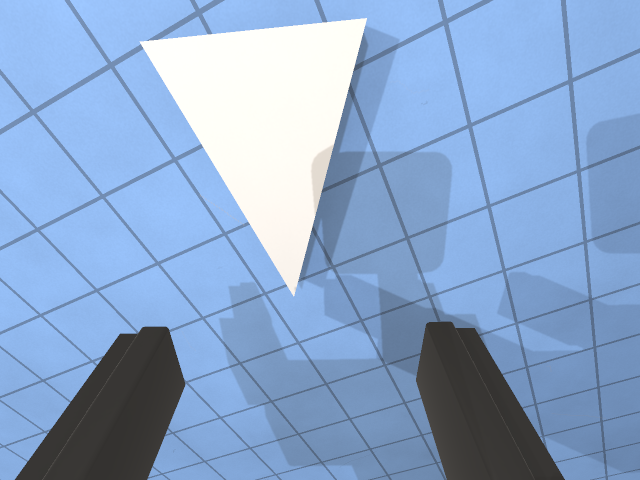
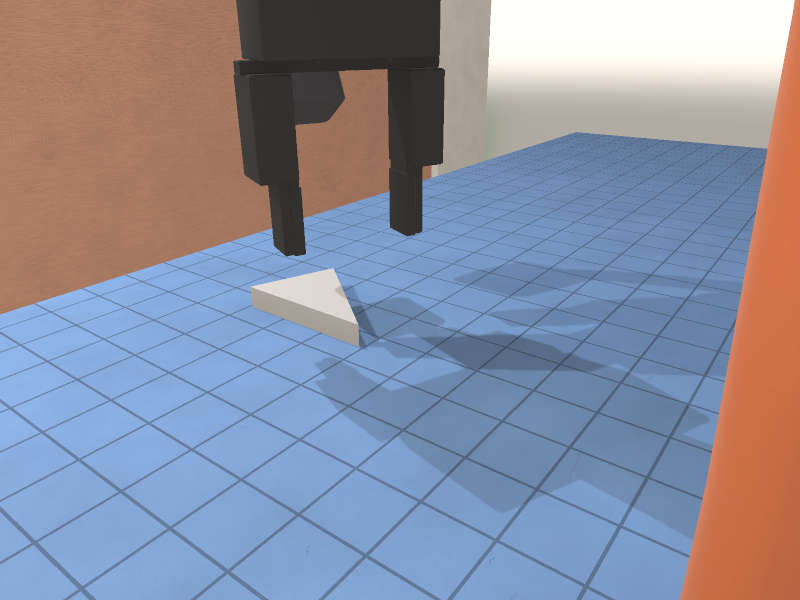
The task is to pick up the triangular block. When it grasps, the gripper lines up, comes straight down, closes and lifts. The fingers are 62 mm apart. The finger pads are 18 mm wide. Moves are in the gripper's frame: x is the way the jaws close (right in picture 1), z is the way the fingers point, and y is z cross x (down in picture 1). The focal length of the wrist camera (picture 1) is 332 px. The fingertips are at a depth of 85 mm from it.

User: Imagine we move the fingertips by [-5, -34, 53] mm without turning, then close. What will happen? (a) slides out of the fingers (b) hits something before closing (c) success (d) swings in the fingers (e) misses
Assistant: c

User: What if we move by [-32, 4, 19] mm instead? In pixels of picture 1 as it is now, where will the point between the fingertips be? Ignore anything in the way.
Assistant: [202, 318]

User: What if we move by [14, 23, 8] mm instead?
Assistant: [349, 388]

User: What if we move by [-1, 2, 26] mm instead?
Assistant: [299, 298]

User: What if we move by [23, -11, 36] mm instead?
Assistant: [372, 246]

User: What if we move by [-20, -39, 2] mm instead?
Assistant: [195, 214]

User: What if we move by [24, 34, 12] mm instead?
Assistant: [376, 397]

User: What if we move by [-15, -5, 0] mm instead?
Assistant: [239, 342]
